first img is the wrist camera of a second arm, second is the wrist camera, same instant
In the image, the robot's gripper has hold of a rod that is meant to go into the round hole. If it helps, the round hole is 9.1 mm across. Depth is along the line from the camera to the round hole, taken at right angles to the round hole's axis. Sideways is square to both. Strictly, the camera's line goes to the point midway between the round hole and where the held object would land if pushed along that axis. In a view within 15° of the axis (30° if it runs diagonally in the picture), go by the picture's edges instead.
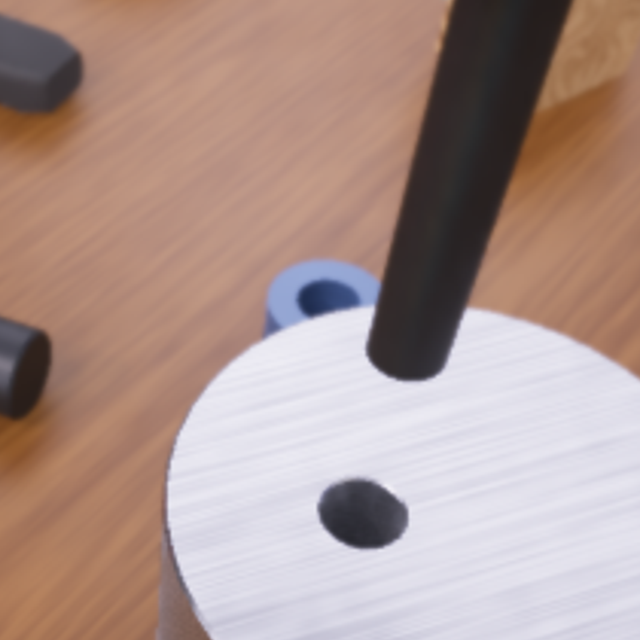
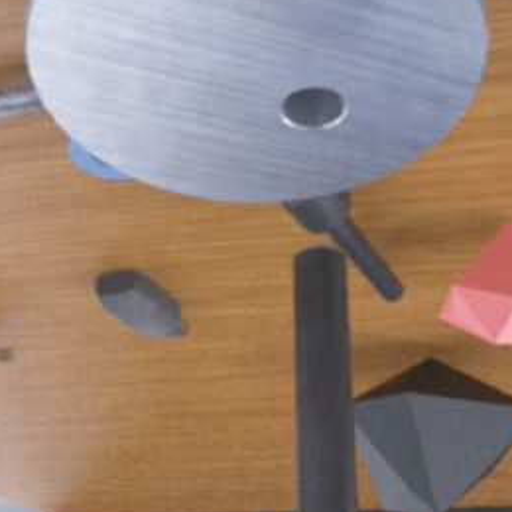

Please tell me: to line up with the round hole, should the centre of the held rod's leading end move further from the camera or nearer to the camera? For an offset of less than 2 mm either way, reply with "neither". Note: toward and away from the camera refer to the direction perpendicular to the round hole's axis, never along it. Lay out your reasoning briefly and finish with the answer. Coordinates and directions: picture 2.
Picture 2: tip at (319, 252), round hole at (313, 109)
Picture 1: tip at (403, 360), round hole at (363, 512)
Let g be the gap along the axis, d the offset away from picture 2's camera, and s the offset to the right in picture 2
s ≈ 0.3 mm
In picture 2 it looks 18.3 mm out along the axis: 0.79 g + 0.61 d = 18.3
In picture 1 it looks -0.5 mm across the axis (right is positive): -0.9 d - 0.43 s = -0.5
Solving: g = 22.8 mm, d = 0.4 mm
Answer: neither

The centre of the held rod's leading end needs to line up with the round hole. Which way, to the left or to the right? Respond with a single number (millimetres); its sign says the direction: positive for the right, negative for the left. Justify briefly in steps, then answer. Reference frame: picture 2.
Tip at (319, 252), round hole at (313, 109)
Gap along the axis ≈ 22.7 mm
Pushed straight in, it lands at (315, 111)
Its miss has a component of 1.9 px to the right
Scale that way ≈ 6.98 px/mm
Offset = 1.9 / 6.98 = 0.3 mm
Answer: -0.3

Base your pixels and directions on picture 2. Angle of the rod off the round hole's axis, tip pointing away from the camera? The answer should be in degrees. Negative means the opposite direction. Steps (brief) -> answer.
Tip at (319, 252)
30 mm back along its center line: (326, 474)
If it were straight, that would be at (326, 474)
The difference has a component of 0.0 px further from the camera
At about 1.63 px/mm, that's 0.0 / 1.63 = 0.0 mm
Its tail end leans asin(0.0 / 30) = 0° that way
Answer: 0
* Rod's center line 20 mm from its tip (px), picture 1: (462, 166)
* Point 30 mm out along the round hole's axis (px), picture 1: (428, 299)
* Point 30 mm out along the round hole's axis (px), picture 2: (318, 301)
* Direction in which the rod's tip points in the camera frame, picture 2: [0.00, -0.94, 0.34]
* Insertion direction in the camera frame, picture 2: [0.00, -0.94, 0.34]
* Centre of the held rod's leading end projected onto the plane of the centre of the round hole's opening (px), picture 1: (358, 511)
